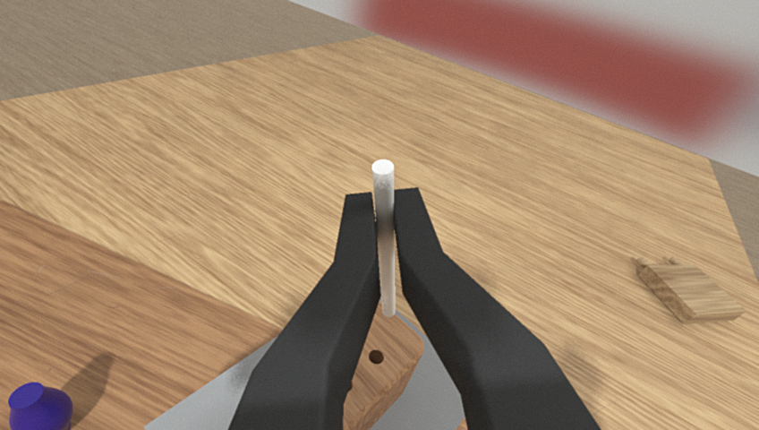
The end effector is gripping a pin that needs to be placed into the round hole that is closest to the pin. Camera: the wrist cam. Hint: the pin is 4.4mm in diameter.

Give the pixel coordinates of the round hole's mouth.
(376, 356)
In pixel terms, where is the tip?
(388, 310)
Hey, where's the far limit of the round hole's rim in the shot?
(378, 350)
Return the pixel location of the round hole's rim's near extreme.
(373, 363)
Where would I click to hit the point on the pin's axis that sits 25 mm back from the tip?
(387, 270)
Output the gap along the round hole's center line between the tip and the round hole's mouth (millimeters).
22.1
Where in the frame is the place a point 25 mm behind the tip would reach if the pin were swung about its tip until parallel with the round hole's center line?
(406, 259)
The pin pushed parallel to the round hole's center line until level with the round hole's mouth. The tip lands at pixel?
(376, 347)
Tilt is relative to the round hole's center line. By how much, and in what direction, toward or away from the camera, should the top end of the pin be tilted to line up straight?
14.1° away from the camera
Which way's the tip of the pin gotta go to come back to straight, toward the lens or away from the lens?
Toward
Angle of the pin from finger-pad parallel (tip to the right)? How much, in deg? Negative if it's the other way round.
-2.0
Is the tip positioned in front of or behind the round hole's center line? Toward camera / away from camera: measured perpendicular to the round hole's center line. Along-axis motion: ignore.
Behind
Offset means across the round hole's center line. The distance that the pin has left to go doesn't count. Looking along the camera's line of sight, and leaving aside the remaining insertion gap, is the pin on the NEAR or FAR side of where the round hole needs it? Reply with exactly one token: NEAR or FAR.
FAR
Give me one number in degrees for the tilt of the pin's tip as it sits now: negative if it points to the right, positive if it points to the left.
-9.6°
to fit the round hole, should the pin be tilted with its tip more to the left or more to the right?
left
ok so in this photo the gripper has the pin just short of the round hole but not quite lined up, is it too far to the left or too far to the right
too far to the left
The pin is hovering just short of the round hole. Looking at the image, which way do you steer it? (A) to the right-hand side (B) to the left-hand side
A
